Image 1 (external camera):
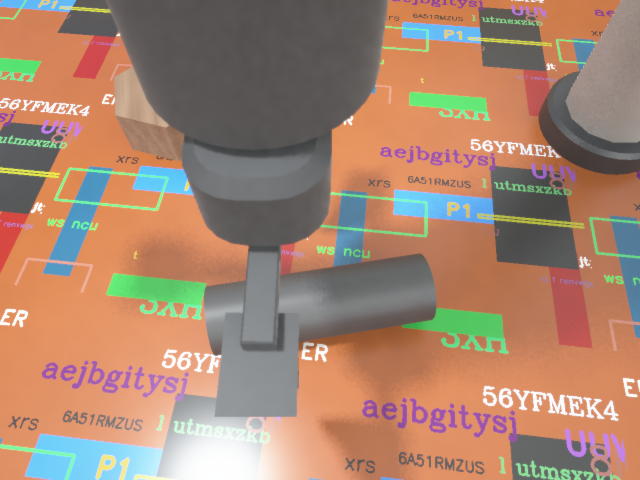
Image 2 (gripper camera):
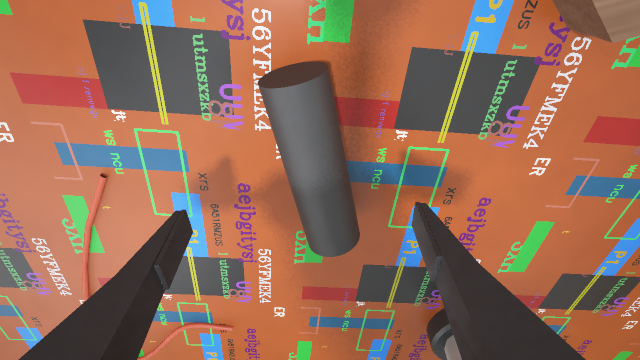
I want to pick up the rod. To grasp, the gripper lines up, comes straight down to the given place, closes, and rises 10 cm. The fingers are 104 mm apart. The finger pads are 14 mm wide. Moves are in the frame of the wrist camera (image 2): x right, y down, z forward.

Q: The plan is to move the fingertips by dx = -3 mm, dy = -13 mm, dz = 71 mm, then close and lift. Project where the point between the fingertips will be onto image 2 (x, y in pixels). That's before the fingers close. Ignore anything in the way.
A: (303, 185)

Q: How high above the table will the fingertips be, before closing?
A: 19 mm

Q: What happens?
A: It's held firmly, and lifts cleanly.
